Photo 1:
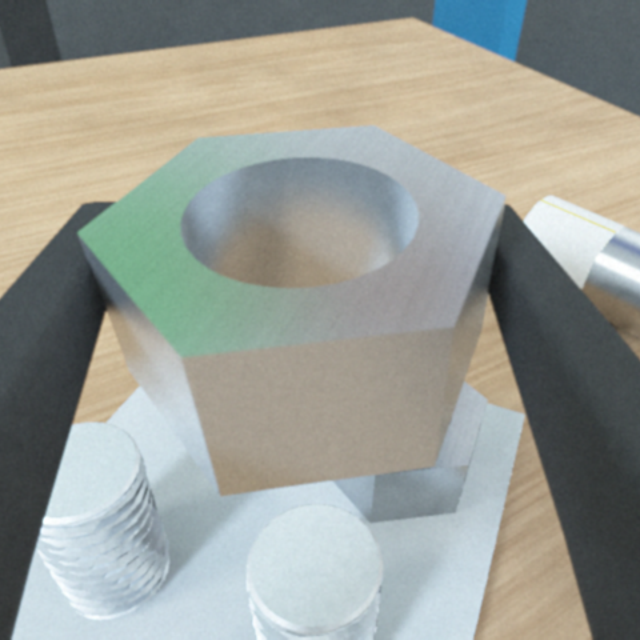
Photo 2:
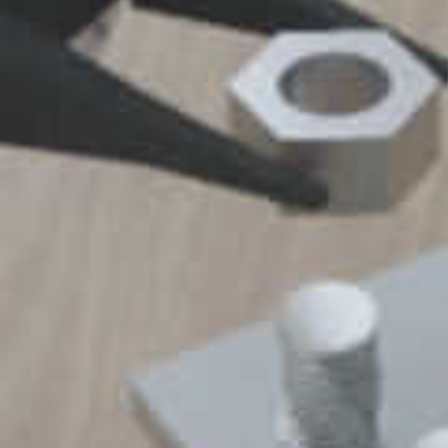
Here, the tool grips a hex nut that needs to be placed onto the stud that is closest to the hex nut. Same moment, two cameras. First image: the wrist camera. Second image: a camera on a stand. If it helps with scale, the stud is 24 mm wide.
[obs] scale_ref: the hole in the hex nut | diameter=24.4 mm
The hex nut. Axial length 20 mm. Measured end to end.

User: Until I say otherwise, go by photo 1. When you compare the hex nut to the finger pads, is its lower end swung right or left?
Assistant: right
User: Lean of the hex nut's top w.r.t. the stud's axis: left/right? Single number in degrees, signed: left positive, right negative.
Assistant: 3
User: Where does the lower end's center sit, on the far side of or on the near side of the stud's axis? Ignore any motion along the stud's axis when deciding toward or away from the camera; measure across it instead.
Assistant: far side
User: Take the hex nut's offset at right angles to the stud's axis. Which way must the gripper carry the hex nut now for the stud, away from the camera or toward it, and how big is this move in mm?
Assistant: Toward the camera, 3.4 mm.
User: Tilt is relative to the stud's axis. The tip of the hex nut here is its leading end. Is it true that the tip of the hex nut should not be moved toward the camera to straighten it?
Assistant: No
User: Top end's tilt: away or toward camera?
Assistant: toward
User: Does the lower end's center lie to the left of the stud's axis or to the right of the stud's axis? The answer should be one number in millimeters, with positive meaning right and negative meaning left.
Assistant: -0.4
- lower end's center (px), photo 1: [311, 351]
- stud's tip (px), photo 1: [315, 560]
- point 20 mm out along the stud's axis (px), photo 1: [315, 492]
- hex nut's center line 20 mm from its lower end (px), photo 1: [300, 216]
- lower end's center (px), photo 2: [336, 162]
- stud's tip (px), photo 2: [327, 314]
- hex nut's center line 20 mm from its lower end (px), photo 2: [334, 85]
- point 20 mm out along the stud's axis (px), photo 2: [325, 247]
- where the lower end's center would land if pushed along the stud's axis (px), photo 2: [340, 319]
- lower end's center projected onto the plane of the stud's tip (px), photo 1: [313, 542]
